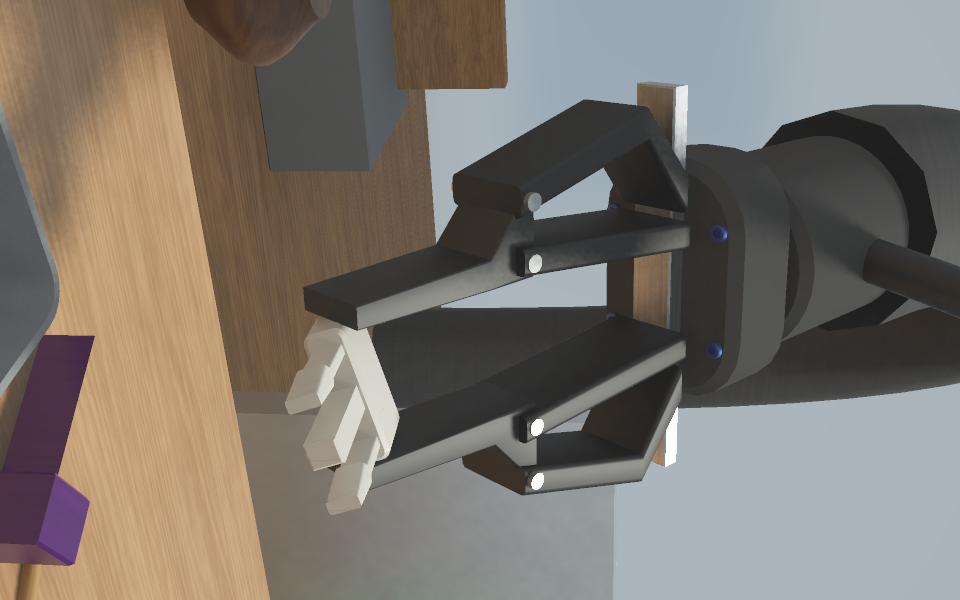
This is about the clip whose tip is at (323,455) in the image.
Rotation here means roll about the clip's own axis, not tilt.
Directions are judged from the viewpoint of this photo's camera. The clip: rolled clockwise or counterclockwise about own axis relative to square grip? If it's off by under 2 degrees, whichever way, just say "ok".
counterclockwise
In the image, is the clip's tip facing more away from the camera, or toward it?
toward
